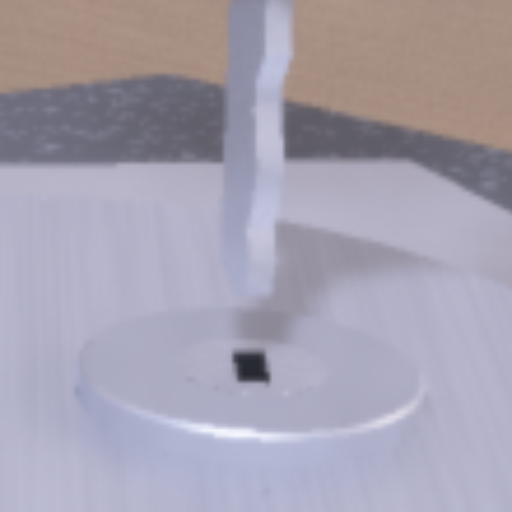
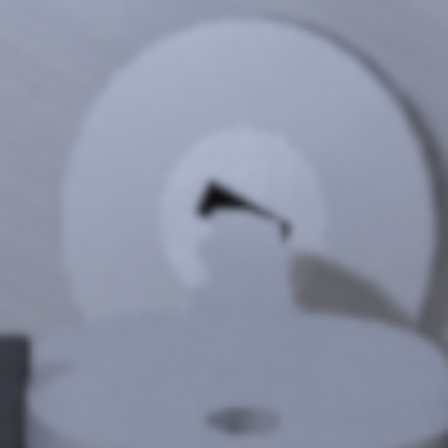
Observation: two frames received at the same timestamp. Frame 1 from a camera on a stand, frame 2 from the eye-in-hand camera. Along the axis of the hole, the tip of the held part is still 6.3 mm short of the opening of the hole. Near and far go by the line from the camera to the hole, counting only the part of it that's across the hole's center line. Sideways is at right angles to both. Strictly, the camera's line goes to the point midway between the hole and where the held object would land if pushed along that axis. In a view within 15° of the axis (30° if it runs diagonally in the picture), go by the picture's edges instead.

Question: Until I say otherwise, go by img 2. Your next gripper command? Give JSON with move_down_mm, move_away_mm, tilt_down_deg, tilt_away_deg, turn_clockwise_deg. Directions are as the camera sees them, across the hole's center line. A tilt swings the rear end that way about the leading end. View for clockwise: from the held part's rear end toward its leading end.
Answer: {"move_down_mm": -0.2, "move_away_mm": 0.6, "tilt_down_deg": -13, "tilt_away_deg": 11, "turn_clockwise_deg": 24}
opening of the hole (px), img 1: (251,367)
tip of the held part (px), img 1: (251,295)
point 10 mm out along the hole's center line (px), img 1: (259,256)
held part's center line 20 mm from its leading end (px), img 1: (260,58)
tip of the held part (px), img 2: (229,228)
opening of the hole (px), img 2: (242,219)
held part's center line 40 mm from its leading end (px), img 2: (243,429)
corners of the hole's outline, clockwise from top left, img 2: (209,177), (292,225), (276,261), (193,213)
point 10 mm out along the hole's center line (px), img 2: (207,235)
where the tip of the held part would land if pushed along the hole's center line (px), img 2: (250,218)
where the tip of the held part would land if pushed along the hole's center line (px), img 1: (246,364)

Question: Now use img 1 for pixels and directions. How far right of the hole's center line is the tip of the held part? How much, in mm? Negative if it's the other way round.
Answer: -0.4
